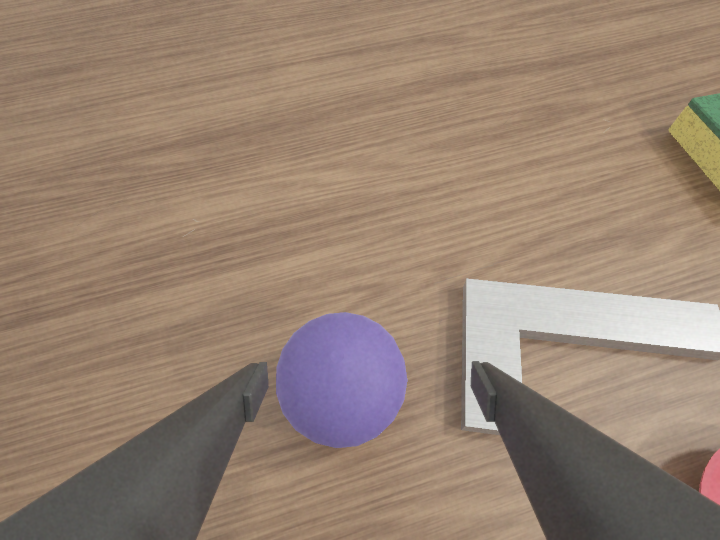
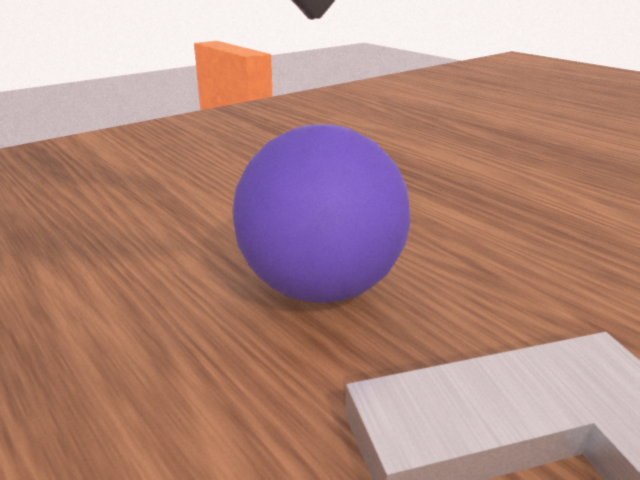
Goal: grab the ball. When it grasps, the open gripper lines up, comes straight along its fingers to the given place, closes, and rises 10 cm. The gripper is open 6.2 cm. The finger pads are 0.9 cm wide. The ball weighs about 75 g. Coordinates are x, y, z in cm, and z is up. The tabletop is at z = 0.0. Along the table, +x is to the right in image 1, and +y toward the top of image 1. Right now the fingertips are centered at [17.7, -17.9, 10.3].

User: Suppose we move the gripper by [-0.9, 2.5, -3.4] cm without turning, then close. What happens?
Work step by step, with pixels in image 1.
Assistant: Open fingertips: [270, 337] and [423, 336]
Their height above the table: 7.0 cm
Way in: clear.
Between the pads: nothing. They close 0.7 cm to the side of it.
Answer: The fingers miss it, and close on air.
